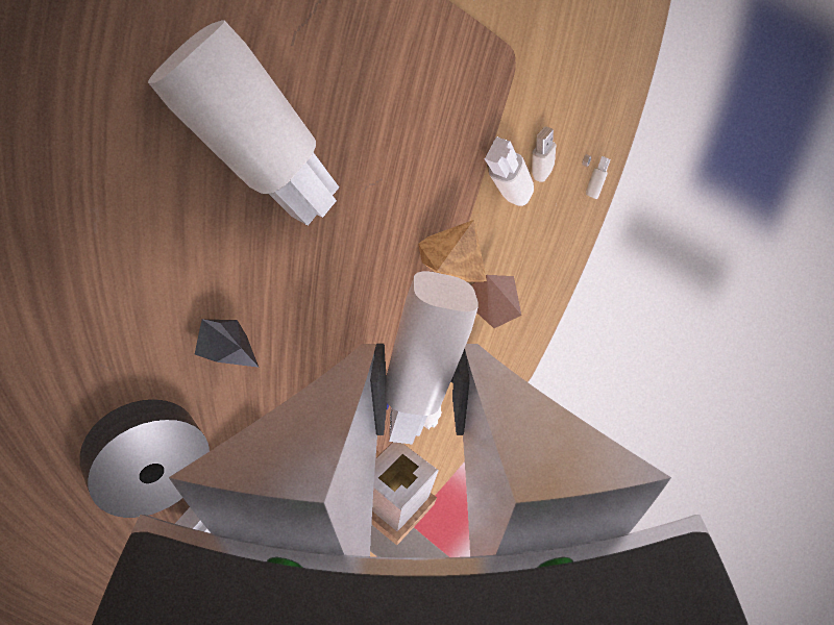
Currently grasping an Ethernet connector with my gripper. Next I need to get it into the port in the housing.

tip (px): x=400, y=427
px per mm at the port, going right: 3.1
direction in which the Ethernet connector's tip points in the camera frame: [-0.24, 0.81, 0.54]
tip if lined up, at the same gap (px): x=401, y=447
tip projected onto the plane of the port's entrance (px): x=397, y=454
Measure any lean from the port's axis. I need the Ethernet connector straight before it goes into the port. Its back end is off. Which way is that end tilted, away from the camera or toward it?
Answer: Away from the camera.
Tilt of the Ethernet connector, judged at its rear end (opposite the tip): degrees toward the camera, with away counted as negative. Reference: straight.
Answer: -9°
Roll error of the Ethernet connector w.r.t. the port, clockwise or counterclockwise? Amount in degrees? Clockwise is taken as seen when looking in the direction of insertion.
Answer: 39 deg counterclockwise
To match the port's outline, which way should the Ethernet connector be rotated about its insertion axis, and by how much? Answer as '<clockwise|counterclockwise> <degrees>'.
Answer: clockwise 39
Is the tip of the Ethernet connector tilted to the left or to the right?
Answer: The tip is tilted to the left.
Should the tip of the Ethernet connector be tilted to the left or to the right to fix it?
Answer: The tip should be tilted to the right.
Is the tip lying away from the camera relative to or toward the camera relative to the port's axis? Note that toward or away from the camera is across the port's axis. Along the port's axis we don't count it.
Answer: away
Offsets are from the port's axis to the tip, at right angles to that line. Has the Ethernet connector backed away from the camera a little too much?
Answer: Yes
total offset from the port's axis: 6.6 mm
